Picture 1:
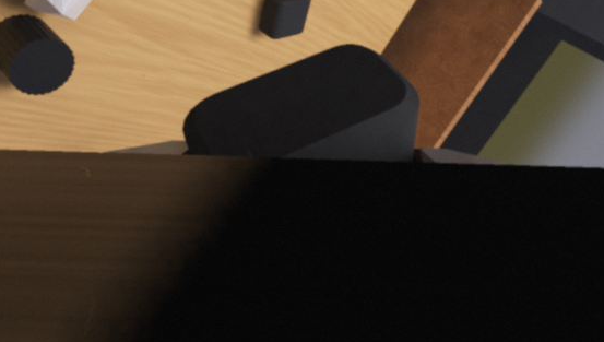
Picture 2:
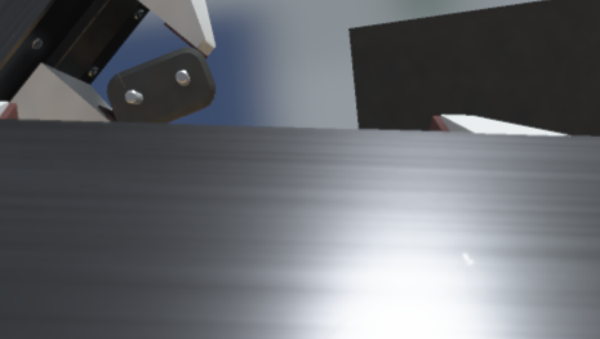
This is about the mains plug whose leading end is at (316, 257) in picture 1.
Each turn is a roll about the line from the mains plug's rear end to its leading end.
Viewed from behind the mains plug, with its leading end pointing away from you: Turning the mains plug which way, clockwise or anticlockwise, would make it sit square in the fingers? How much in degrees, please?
29° clockwise
